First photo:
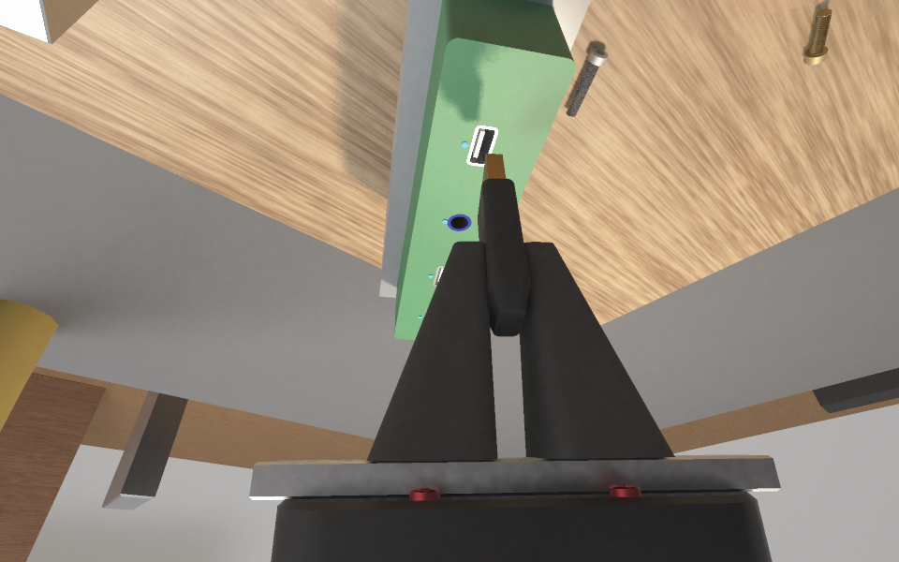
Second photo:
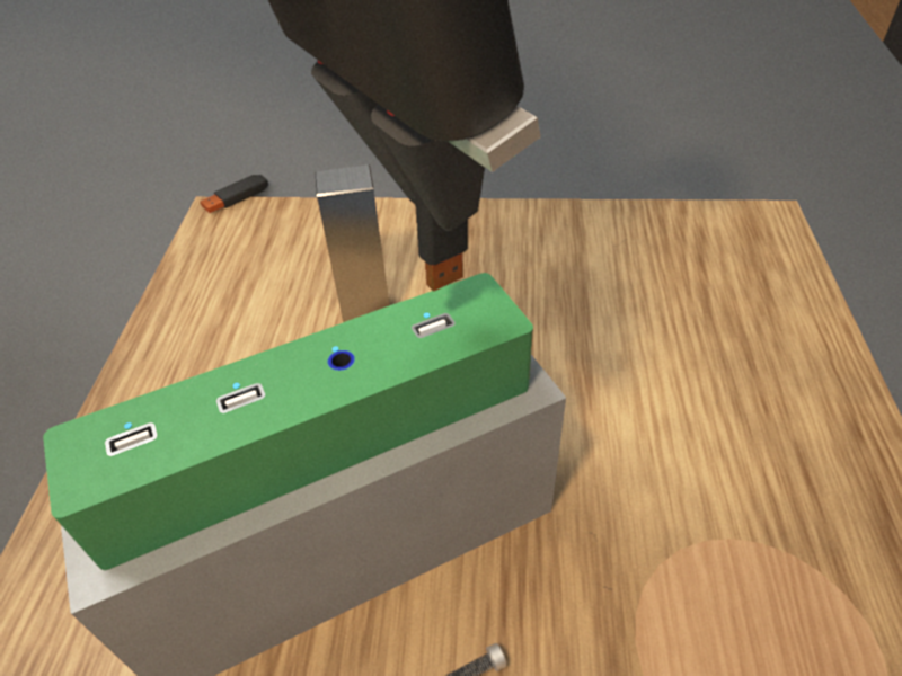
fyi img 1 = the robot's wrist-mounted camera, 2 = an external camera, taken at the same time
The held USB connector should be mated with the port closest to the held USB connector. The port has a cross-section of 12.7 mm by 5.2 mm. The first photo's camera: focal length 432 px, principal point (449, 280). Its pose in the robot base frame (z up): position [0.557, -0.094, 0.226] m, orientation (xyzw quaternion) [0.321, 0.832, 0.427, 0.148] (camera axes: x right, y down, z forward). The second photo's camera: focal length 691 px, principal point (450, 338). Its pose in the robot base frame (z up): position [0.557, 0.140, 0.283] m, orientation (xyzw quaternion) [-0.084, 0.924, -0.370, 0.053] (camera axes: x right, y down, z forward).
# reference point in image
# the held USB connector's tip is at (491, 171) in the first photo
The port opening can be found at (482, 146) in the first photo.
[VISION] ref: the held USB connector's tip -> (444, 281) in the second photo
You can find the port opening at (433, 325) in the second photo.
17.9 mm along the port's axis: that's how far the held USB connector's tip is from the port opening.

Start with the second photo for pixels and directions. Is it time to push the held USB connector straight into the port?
Not yet. Twist the held USB connector 9° clockwise, as seen from its tail end. Shift the held USB connector 4.8 mm to the left and 2.0 mm nearer to the camera. Then guide it straight in.
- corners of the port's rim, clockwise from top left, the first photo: (478, 127), (495, 130), (484, 164), (469, 162)
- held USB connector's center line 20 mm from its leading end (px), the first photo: (497, 223)
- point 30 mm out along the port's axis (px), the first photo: (490, 217)
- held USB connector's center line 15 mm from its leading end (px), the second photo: (443, 244)
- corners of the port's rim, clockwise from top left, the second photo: (413, 327), (446, 314), (453, 324), (419, 336)
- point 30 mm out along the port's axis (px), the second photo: (428, 258)
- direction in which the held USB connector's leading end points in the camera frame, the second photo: [0.02, 0.71, 0.70]
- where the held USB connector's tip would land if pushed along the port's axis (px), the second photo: (447, 320)
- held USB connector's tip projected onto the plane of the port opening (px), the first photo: (486, 132)

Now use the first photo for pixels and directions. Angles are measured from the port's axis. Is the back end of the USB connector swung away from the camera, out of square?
No

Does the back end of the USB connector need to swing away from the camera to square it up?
Yes
